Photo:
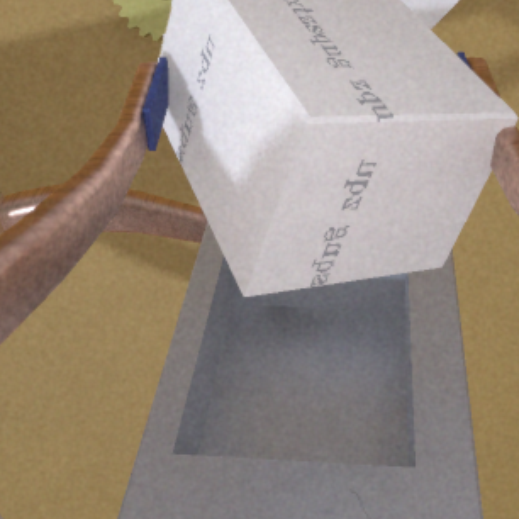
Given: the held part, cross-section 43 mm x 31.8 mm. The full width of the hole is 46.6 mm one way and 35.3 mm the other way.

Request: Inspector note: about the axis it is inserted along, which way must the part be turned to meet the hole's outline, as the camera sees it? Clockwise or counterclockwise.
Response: clockwise

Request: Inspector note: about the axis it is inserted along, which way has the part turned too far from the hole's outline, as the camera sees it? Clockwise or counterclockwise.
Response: counterclockwise

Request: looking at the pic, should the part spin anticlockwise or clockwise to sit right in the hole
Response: clockwise

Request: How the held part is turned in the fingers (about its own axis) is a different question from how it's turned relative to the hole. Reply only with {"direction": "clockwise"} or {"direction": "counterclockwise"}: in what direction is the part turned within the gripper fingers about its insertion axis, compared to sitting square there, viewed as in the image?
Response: {"direction": "counterclockwise"}

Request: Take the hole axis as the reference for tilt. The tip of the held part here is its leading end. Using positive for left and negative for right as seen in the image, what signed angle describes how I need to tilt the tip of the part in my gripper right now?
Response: -18°

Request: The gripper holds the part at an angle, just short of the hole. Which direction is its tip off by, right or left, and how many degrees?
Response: Left, 18 degrees

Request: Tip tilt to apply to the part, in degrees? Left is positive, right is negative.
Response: -18°

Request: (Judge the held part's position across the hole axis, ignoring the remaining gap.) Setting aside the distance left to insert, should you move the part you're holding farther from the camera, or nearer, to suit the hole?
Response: Nearer

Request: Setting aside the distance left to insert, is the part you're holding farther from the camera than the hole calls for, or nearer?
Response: Farther

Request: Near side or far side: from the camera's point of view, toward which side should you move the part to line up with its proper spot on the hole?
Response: Near side

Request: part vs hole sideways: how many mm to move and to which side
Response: 3 mm, right

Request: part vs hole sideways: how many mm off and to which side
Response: 3 mm, left

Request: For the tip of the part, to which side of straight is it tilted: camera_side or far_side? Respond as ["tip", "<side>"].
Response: ["tip", "far_side"]

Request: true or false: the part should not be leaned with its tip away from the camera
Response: true
